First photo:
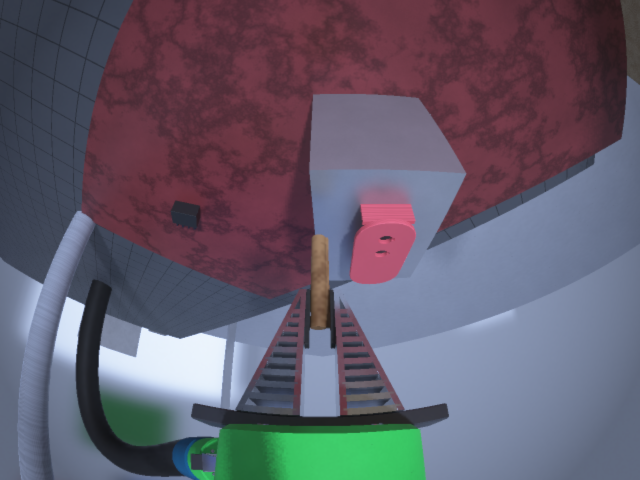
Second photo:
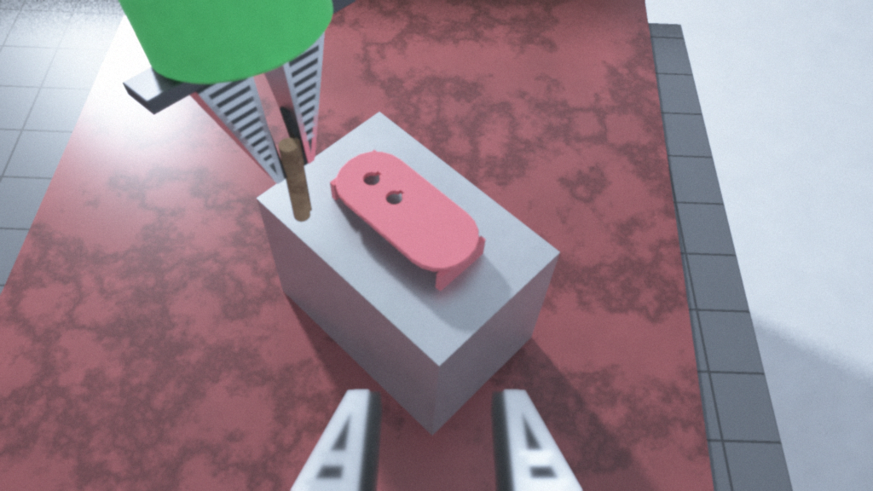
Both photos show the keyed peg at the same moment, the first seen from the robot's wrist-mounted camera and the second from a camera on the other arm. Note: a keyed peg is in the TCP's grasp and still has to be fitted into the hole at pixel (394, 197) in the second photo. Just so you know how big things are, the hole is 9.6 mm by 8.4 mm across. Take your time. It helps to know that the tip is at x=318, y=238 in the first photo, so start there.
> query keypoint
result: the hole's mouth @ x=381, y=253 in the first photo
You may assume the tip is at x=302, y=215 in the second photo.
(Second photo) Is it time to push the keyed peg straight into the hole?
No. Roll the keyed peg 2 degrees anticlockwise, as seen from its rear end. Move the keyed peg 43.6 mm to the right and 6.1 mm further from the camera. Then push it straight in.
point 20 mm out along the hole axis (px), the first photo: x=385, y=282
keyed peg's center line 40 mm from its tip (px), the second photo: x=290, y=159
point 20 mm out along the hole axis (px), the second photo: x=393, y=171
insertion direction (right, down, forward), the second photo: [-0.04, 0.54, 0.84]
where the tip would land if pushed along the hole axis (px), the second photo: x=302, y=217
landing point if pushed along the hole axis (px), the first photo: x=318, y=235
